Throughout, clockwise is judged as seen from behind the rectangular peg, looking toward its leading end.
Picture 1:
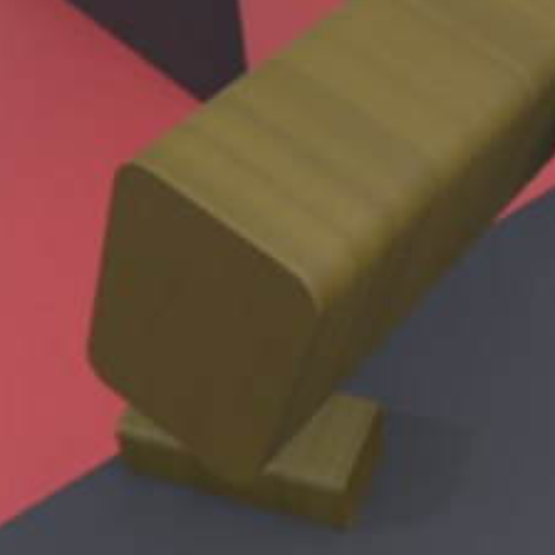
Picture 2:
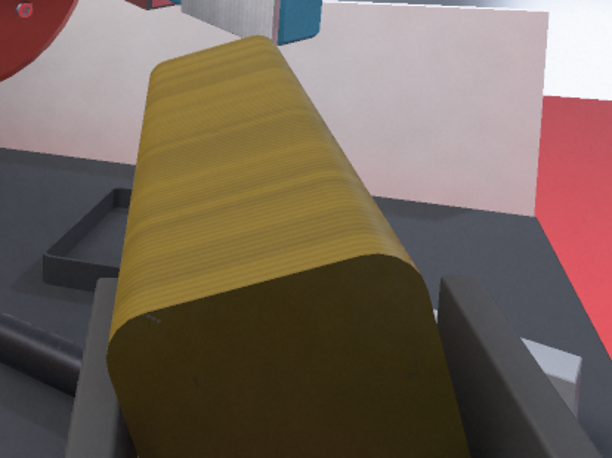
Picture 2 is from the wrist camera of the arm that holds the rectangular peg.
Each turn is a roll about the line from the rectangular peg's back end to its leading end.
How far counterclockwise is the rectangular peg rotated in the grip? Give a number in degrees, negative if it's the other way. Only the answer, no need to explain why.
16

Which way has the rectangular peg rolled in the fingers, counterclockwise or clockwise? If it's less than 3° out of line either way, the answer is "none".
Counterclockwise
